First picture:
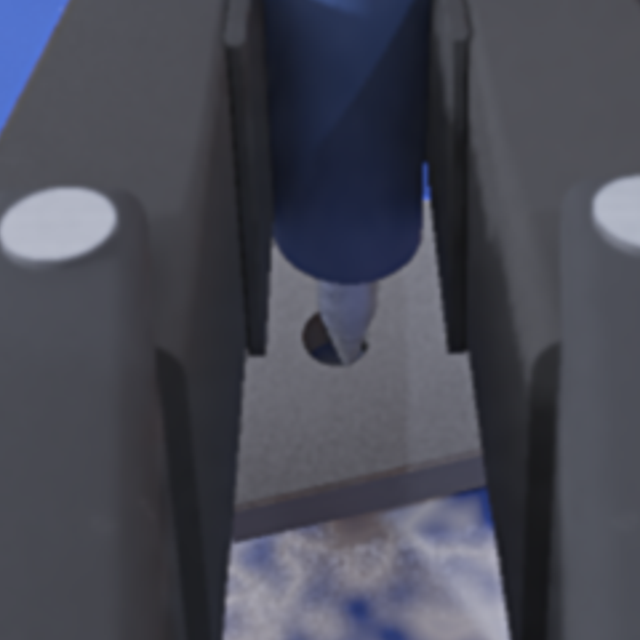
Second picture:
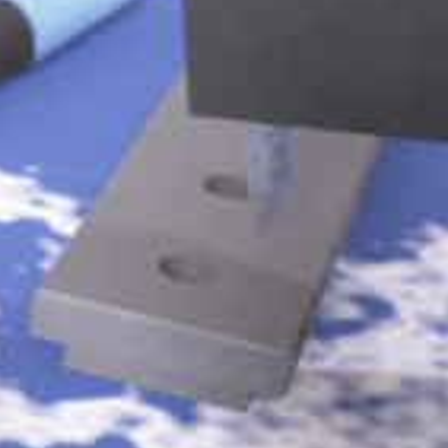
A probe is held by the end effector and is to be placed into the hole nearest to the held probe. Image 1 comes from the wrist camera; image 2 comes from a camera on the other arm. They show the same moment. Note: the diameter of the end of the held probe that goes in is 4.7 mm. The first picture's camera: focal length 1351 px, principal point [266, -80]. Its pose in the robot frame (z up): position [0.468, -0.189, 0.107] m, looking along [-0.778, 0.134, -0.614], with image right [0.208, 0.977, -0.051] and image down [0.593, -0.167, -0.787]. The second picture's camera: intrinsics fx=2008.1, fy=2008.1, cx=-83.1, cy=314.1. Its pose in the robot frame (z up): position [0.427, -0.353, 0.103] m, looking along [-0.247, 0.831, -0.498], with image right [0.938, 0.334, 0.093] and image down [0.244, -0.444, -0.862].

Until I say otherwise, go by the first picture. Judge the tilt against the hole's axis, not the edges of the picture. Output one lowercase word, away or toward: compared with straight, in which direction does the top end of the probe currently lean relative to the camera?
away
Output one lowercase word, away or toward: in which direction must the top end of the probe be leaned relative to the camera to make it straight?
toward
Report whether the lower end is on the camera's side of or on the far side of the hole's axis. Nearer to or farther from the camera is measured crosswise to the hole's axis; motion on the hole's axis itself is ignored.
Camera's side
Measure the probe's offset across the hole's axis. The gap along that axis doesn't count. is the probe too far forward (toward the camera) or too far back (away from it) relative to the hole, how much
too far forward, 7 mm
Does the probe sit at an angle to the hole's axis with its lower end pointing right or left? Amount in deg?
Left, 0.9°
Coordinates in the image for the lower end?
[347, 363]
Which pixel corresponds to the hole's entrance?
[336, 336]
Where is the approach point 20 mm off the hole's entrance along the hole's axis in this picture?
[331, 177]
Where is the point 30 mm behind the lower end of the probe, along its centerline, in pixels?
[347, 60]
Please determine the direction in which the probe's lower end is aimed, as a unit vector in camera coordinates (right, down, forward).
[0.03, 0.84, 0.54]
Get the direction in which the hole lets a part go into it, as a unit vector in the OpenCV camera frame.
[0.05, 0.79, 0.61]
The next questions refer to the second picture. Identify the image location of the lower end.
[261, 234]
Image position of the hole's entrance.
[187, 269]
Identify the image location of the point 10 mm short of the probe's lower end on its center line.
[272, 138]
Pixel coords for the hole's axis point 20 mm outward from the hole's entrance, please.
[221, 85]
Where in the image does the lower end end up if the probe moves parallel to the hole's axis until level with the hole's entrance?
[251, 287]
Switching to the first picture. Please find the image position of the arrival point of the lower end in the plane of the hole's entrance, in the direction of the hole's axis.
[348, 406]
